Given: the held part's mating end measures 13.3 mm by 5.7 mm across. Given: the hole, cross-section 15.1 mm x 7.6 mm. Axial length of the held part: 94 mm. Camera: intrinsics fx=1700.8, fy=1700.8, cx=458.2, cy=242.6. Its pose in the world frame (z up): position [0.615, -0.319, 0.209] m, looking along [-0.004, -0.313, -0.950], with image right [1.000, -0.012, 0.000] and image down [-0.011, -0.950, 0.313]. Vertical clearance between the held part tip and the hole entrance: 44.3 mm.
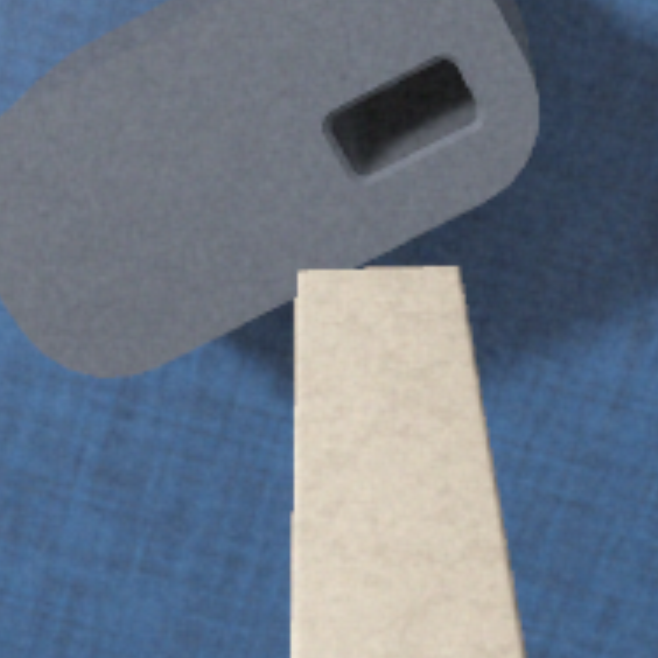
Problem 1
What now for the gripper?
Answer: Tilt the held part's back end 4 deg left and 8 deg up in the image, pivoting on its tip. Twist it 28 deg counterclockwise, as seen from its back end. Move the held part 1 mm right and 4 mm up in the image. Then guide it straight in.
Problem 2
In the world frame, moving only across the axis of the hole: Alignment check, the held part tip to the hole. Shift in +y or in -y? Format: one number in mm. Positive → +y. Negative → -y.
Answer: 4
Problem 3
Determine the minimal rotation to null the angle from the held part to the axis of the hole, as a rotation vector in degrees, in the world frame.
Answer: [-8, -4, 0]
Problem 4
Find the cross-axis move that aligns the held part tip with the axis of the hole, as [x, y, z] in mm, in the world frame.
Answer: [0.8, 3.8, 0.0]
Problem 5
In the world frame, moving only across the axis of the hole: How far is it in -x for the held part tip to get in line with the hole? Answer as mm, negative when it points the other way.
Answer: -1
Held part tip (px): [379, 299]
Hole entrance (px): [404, 120]
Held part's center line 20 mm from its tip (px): [389, 432]
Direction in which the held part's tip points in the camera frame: [-0.08, -0.44, 0.89]
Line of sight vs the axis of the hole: 14 deg
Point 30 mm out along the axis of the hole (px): [394, 203]
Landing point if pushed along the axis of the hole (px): [398, 155]
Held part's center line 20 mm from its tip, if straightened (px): [367, 397]
